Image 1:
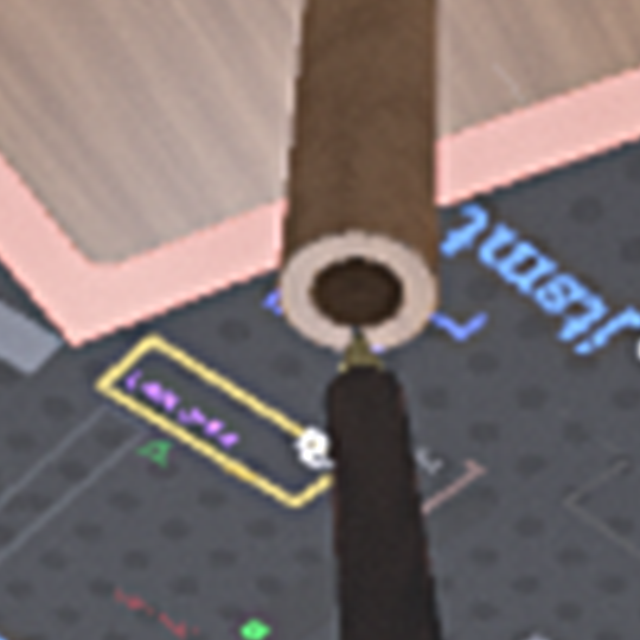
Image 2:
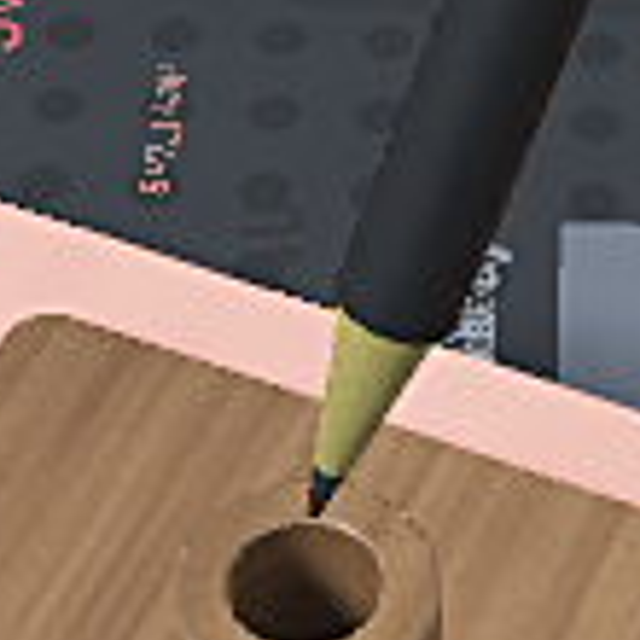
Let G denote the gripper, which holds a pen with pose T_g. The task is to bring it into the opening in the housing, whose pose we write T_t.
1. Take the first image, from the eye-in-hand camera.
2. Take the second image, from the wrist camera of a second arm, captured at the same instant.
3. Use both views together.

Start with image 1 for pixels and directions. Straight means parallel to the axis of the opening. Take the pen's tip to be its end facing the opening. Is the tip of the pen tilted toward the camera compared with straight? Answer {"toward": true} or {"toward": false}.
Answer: {"toward": false}
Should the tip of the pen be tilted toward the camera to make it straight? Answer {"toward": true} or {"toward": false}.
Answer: {"toward": true}
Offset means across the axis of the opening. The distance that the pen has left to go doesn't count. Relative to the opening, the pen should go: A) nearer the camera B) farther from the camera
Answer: B
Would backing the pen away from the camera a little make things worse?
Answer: No
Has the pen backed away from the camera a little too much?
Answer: No
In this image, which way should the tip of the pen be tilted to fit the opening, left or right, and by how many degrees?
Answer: Right, 4 degrees
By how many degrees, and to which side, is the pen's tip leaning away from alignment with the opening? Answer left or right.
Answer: 4 degrees, left
